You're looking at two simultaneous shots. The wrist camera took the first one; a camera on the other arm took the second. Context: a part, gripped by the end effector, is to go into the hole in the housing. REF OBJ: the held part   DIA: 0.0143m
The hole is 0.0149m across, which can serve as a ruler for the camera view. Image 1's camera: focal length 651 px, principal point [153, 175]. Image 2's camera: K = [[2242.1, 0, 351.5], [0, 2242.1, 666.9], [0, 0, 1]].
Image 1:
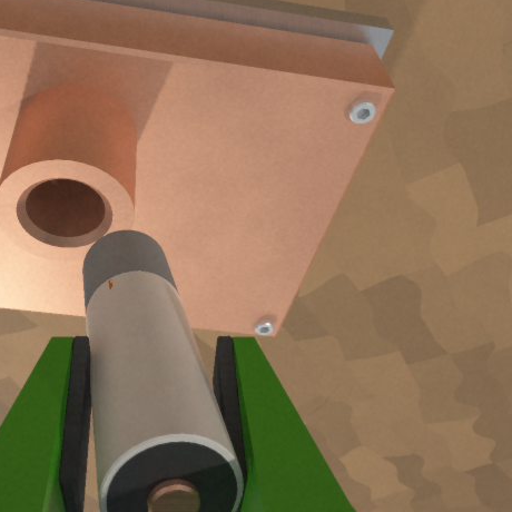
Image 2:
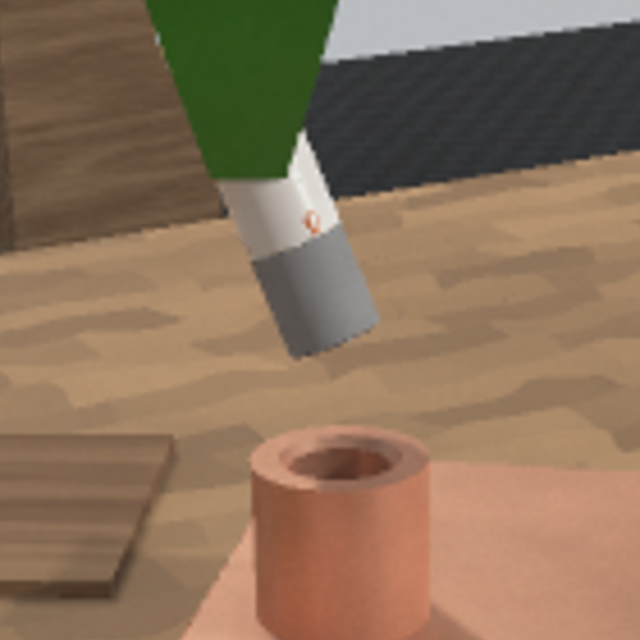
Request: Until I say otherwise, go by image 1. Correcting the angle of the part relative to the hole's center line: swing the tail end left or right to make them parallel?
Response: left
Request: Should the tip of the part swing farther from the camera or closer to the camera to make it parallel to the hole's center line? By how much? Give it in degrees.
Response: closer, 22°
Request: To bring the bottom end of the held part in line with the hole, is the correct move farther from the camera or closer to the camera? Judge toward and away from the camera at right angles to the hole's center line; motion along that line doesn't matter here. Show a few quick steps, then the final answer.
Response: Image 1: tip at [124, 267], hole at [64, 214]
Image 2: tip at [335, 339], hole at [340, 457]
Let g be the gap along the axis, d the offset away from image 1's camera, and s the offset to the right in image 1
s ≈ 11.5 mm
In image 1 it looks 7.5 mm out along the axis: 0.69 g + 0.72 d - 0.05 s = 7.5
In image 2 it looks 17.1 mm out along the axis: 0.93 g - 0.06 d + 0.36 s = 17.1
Solving: g = 13.8 mm, d = -2.0 mm
Answer: farther
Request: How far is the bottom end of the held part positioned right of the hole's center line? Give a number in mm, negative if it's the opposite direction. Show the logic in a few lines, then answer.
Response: Tip at [124, 267], hole at [64, 214]
Gap along the axis ≈ 13.8 mm
Pushed straight in, it lands at [127, 211]
Its miss has a component of 62.1 px right
Scale that way ≈ 5.41 px/mm
Offset = 62.1 / 5.41 = 11.5 mm
Answer: 11.5
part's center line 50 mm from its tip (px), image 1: [172, 497]
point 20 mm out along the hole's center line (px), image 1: [51, 299]
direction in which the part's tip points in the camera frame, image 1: [-0.13, -0.31, 0.94]
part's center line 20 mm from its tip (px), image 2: [282, 211]
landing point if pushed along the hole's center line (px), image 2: [337, 428]
